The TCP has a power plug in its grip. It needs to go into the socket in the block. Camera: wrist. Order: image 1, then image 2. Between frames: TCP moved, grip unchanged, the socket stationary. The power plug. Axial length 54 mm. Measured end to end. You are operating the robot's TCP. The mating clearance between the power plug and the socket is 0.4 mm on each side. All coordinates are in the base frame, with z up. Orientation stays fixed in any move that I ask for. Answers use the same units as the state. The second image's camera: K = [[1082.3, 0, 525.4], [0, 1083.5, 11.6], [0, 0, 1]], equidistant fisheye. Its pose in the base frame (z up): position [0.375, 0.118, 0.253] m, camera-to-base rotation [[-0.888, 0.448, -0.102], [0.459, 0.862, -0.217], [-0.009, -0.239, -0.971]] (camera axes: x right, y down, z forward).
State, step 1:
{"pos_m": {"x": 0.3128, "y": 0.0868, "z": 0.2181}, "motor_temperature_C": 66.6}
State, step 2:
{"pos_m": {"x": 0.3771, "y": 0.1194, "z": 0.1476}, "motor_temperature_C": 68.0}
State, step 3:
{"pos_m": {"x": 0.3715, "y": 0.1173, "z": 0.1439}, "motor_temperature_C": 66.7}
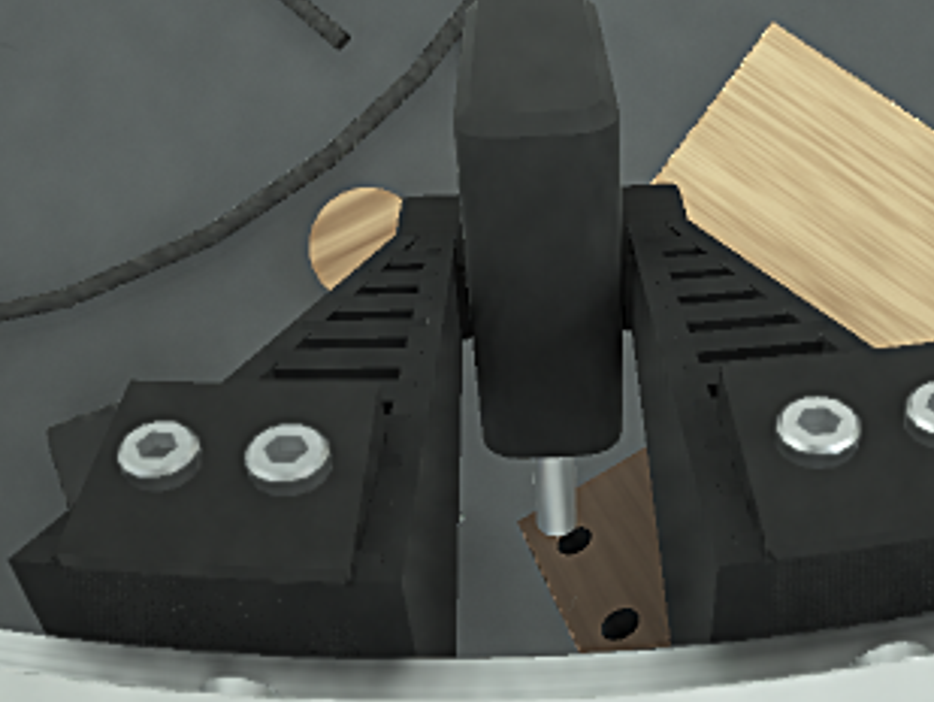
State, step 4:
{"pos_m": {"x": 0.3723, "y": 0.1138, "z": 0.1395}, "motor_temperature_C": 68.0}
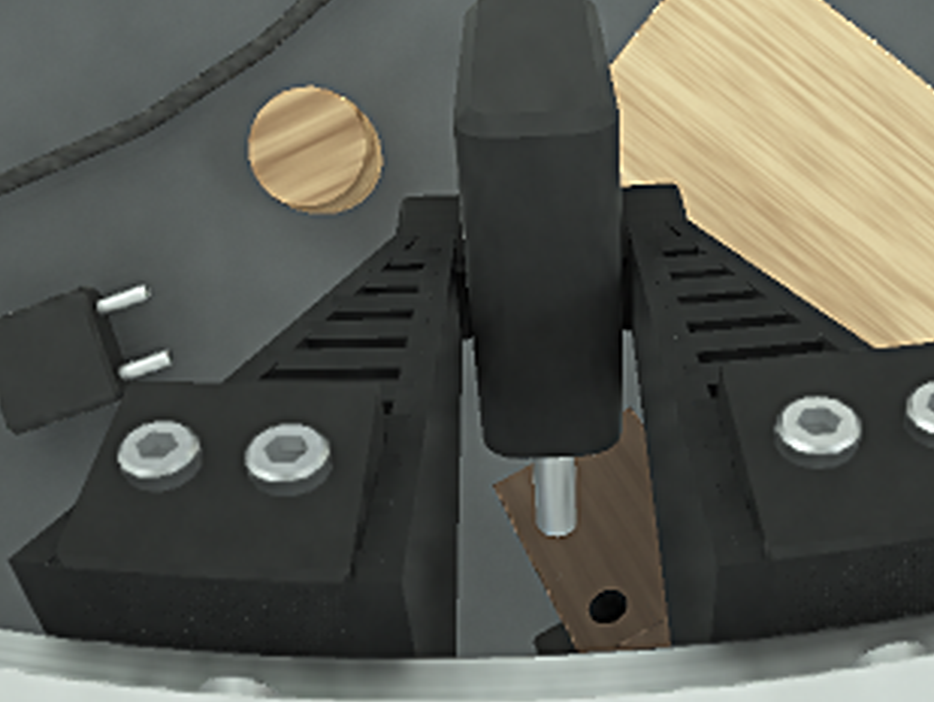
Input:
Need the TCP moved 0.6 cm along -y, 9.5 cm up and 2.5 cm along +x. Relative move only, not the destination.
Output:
{"x": 0.0250, "y": -0.0060, "z": 0.0950}
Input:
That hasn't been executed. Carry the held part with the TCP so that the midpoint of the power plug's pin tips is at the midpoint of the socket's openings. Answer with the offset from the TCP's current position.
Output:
{"x": 0.0039, "y": 0.0159, "z": -0.0175}
